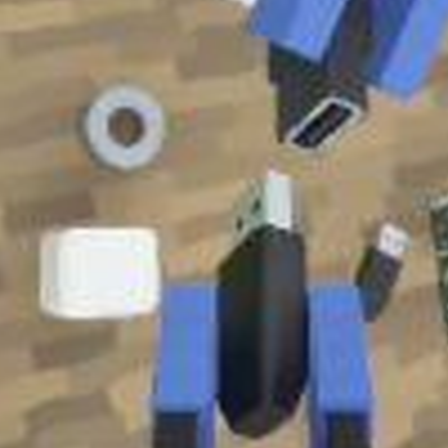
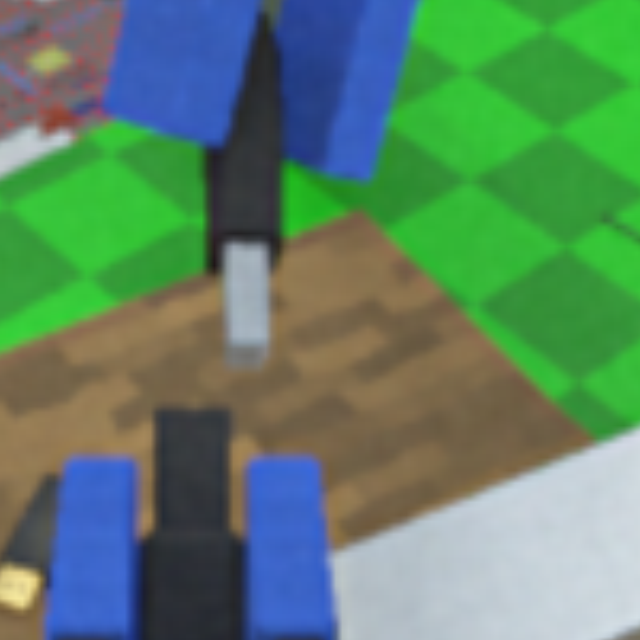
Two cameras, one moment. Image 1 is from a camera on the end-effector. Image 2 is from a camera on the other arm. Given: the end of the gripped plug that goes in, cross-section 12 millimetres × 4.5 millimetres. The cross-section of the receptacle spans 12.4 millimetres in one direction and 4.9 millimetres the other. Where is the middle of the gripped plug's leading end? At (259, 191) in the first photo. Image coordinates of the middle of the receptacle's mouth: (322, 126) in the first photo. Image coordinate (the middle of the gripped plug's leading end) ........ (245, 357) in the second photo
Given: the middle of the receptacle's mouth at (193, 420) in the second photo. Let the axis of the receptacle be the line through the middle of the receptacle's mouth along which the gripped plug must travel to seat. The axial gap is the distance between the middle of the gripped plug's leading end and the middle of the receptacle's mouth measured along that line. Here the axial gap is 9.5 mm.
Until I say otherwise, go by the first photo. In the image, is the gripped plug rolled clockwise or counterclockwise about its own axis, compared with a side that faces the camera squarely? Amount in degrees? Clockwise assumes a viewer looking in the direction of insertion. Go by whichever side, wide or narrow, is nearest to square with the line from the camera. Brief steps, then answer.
Across its tip, its midline runs from (247, 187) to (271, 195)
Square to the camera, that would run from (245, 191) to (273, 191)
So it's rolled about 31° clockwise
Answer: Clockwise, 31 degrees
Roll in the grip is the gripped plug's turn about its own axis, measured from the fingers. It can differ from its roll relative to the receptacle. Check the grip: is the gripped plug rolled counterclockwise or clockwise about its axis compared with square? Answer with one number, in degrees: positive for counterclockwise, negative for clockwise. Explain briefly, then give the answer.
Across its tip, its midline runs from (247, 187) to (271, 195)
Square in the fingers, that would run from (245, 191) to (273, 191)
So it's rolled about 30° clockwise
Answer: -30
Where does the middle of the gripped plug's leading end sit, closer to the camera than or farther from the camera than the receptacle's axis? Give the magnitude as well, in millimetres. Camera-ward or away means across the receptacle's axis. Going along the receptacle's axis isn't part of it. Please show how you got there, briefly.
The first photo: tip at (259, 191), receptacle at (322, 126)
The second photo: tip at (245, 357), receptacle at (193, 420)
Let g be the gap along the axis, d the offset away from the first photo's camera, and s the offset to the right in the first photo
s ≈ -10.4 mm
In the first photo it looks 10.1 mm out along the axis: 0.77 g + 0.64 d + 0.02 s = 10.1
In the second photo it looks 7.3 mm out along the axis: 0.98 g - 0.17 d + 0.11 s = 7.3
Solving: g = 9.4 mm, d = 4.7 mm
Answer: Farther, 4.7 mm
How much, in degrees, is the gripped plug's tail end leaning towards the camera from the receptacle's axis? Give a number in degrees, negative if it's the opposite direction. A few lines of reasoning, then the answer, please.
Tip at (259, 191)
30 mm back along its center line: (261, 353)
If it were straight, that would be at (258, 352)
The difference has a component of 1.1 px farther from the camera
At about 3.32 px/mm, that's 1.1 / 3.32 = 0.3 mm
Its tail end leans asin(0.3 / 30) = 1° that way, so its tip points closer to the camera
Answer: -1
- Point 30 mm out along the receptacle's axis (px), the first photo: (327, 280)
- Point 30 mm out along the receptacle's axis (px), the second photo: (196, 160)
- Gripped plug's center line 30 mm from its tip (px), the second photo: (241, 114)
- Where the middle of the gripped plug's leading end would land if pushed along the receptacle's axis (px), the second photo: (245, 438)
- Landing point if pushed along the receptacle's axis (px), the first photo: (259, 145)
